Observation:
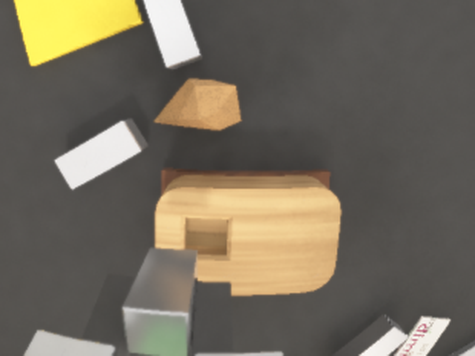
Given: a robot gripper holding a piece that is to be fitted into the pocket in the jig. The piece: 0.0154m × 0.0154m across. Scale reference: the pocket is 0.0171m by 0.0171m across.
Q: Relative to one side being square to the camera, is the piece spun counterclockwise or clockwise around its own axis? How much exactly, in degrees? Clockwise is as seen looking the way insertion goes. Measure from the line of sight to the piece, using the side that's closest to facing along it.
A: 13.4 degrees counterclockwise
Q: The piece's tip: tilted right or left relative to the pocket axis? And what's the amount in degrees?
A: 0.0 degrees
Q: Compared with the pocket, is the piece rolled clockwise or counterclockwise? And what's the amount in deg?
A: 2.0 degrees counterclockwise
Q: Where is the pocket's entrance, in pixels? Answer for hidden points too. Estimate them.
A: [205, 238]
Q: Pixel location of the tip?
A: [174, 267]
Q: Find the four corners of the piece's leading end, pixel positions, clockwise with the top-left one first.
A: [152, 248], [195, 250], [196, 285], [154, 283]
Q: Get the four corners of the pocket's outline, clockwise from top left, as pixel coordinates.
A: [184, 218], [228, 220], [226, 257], [183, 255]
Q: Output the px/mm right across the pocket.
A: 2.5
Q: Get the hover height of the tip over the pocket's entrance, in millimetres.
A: 28
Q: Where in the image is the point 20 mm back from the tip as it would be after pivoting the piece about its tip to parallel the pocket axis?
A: [166, 296]
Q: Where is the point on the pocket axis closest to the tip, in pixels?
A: [202, 269]
